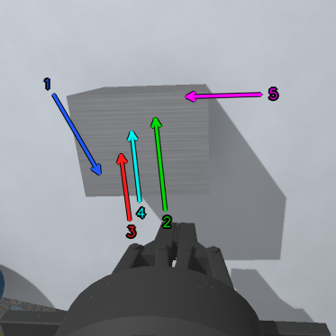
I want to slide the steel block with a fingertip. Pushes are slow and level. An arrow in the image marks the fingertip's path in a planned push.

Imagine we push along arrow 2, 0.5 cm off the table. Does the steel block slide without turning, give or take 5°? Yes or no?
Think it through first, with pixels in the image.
The push goes from [165, 209] to [155, 119].
In the image, it goes mostly up.
The center of mass is at [151, 135]. Projected to the push's height, it's at [156, 127].
The push's line passes through the center of mass.
Pushing up, through the center of mass, slides it with almost no turn.
Answer: Yes
